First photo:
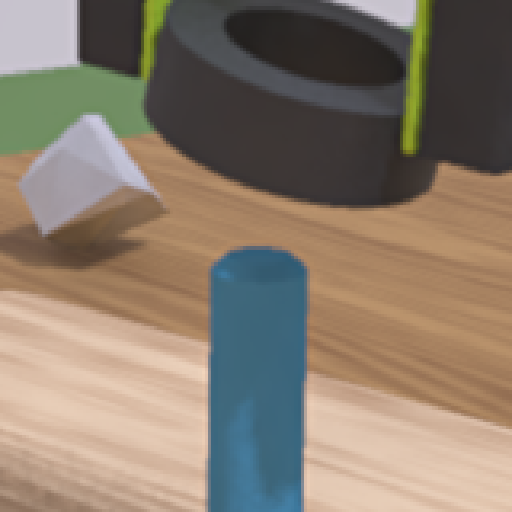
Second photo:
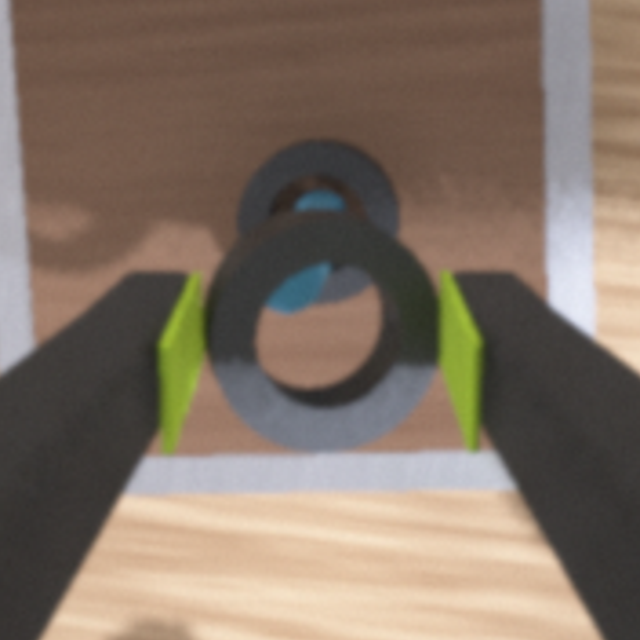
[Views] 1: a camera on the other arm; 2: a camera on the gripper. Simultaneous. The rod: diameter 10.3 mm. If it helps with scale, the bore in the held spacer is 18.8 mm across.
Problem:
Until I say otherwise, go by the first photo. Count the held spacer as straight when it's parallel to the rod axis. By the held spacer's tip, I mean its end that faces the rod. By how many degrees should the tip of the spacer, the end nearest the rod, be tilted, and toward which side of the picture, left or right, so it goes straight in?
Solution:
13° to the right
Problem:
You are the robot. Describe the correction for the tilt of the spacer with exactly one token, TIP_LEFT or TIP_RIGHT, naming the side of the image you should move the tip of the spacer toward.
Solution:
TIP_RIGHT
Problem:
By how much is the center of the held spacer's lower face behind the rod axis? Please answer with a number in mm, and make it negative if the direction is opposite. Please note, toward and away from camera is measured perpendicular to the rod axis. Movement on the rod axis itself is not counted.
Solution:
-4.9
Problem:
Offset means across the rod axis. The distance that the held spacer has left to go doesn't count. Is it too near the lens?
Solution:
Yes
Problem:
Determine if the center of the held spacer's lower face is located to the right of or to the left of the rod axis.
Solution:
Right
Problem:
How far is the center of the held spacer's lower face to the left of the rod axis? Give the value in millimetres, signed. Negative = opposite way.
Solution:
-2.8
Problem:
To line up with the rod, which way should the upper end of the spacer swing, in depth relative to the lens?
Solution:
Away from the lens
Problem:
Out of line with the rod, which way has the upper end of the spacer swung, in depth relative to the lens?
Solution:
Toward the lens
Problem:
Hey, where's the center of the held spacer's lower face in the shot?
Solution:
[289, 139]
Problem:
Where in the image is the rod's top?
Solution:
[259, 254]
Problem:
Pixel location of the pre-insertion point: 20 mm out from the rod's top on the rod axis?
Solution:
[263, 64]
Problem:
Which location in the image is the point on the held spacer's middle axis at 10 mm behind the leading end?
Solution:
[314, 48]
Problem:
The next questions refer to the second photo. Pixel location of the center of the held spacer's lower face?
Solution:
[313, 318]
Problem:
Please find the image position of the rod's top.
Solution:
[286, 281]
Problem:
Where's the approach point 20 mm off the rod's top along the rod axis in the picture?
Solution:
[269, 313]
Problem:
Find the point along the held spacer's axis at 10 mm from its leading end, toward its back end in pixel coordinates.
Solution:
[329, 337]
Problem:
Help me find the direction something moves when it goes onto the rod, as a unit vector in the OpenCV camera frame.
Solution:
[0.06, -0.14, 0.99]
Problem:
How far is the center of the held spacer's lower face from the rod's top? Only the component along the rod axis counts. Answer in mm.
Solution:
13.3 mm
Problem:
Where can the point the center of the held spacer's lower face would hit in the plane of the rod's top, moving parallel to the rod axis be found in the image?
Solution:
[321, 297]
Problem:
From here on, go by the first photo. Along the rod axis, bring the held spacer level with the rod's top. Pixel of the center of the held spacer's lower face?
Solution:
[286, 267]
